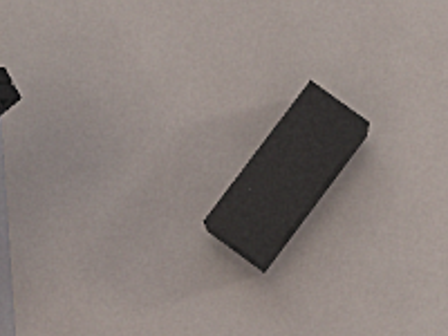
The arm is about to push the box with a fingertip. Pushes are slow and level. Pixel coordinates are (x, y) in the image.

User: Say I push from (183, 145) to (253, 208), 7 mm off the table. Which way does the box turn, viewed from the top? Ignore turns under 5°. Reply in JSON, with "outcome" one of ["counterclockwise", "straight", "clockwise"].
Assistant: {"outcome": "counterclockwise"}
